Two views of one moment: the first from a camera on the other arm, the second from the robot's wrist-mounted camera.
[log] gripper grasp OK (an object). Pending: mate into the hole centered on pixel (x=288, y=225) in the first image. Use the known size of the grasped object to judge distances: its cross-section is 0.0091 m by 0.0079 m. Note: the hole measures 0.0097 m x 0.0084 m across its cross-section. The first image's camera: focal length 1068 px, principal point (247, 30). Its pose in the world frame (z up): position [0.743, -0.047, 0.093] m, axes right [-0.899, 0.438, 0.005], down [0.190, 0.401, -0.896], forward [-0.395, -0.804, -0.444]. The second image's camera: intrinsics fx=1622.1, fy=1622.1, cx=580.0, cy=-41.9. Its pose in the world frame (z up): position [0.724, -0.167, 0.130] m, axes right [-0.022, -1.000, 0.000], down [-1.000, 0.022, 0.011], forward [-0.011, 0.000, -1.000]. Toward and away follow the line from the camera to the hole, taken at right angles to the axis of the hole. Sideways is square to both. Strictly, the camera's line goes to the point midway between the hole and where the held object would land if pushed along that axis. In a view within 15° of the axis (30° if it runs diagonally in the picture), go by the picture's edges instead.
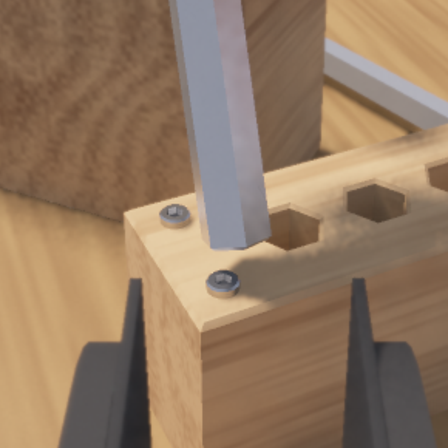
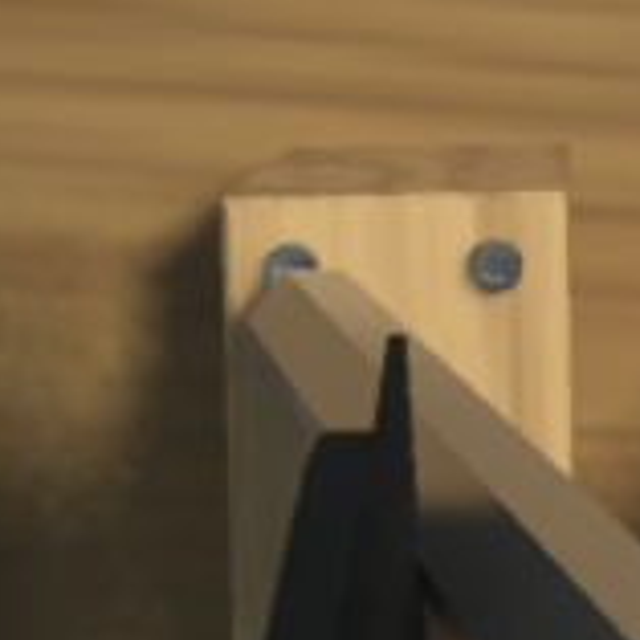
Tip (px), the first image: (236, 241)
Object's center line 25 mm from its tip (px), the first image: (210, 46)
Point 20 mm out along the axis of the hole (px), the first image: (292, 98)
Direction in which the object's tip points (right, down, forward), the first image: [0.13, 0.99, 0.11]
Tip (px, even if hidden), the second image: (307, 320)
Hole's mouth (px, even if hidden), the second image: (396, 441)
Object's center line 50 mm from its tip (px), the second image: (532, 582)
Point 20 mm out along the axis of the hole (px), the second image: (361, 536)
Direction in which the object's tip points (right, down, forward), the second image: [-0.36, -0.03, 0.93]
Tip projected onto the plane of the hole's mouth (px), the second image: (317, 305)
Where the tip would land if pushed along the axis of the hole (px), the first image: (236, 272)
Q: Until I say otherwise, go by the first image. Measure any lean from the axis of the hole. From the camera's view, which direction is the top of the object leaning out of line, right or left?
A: Left
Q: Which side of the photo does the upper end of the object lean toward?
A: The left.
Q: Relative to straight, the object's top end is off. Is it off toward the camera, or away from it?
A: away
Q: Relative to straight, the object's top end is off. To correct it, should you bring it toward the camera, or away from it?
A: toward
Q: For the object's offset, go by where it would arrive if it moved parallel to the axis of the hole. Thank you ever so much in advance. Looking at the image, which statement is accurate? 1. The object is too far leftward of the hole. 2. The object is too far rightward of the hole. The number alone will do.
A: 1
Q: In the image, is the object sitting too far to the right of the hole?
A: No
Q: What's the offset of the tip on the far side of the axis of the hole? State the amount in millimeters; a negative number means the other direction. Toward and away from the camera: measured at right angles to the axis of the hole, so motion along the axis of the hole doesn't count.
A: -10.0
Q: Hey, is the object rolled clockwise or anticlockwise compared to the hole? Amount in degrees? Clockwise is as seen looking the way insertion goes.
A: Anticlockwise, 22°
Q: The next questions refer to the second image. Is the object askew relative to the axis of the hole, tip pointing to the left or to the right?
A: Left
